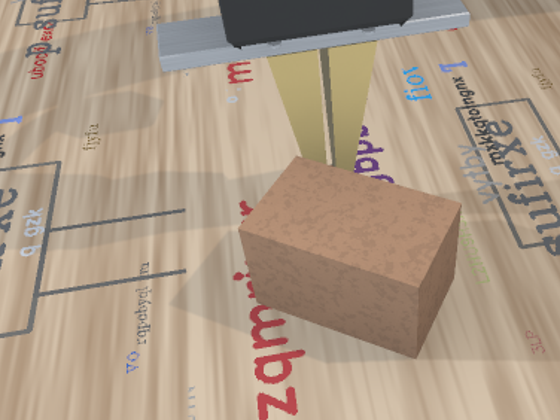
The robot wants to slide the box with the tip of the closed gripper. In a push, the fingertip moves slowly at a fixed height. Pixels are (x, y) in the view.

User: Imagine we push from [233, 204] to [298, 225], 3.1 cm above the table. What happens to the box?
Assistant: It slides along with almost no turn.

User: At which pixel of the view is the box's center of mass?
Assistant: [354, 255]

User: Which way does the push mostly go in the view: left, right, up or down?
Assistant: right
